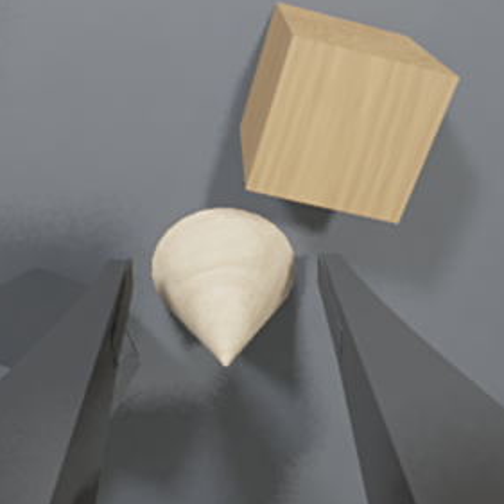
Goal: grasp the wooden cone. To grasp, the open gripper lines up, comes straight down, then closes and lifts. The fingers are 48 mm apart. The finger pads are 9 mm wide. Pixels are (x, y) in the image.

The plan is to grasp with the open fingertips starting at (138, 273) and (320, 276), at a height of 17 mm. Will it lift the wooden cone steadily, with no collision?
No.
